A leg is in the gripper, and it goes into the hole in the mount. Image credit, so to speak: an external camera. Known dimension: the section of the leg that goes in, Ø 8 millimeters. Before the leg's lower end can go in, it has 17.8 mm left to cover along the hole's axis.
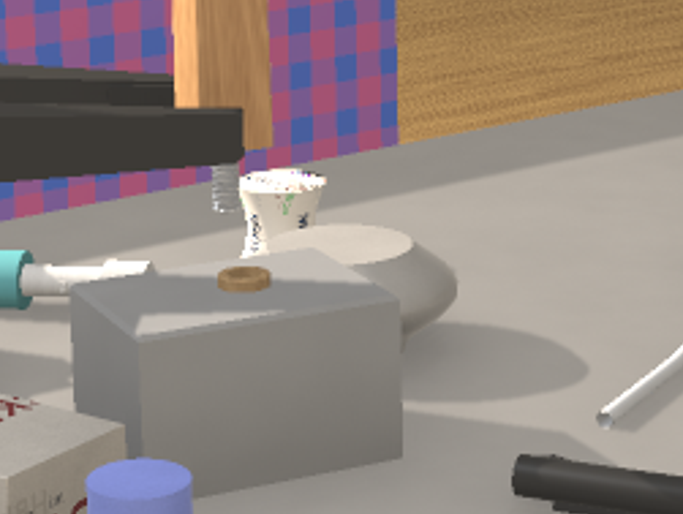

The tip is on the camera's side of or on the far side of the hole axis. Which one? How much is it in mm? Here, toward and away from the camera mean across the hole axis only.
Hard to tell from this view: somewhere between 5.0 mm to the camera's side and 7.0 mm to the far side. I'd look again from closer, or from another side.
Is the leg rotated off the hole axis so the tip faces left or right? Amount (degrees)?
0°
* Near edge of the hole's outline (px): (244, 278)
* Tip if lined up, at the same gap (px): (242, 212)
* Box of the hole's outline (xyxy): [226, 268, 260, 278]
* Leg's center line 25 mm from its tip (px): (223, 123)
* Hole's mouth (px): (243, 273)
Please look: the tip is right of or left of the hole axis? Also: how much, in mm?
4.3 mm left
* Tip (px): (226, 209)
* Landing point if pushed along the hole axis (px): (228, 269)
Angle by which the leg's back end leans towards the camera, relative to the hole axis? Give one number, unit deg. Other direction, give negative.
2
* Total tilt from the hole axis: 2°
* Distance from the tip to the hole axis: 5.7 mm
